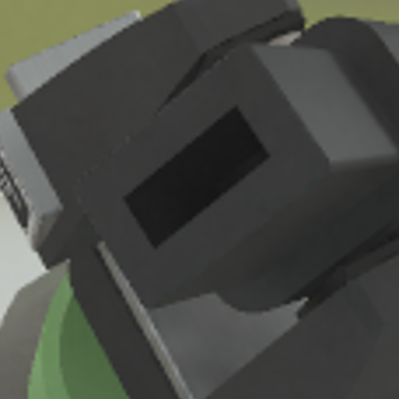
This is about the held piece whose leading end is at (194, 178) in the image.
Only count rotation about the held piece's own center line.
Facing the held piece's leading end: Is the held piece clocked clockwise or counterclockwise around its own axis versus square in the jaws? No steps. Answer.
Counterclockwise
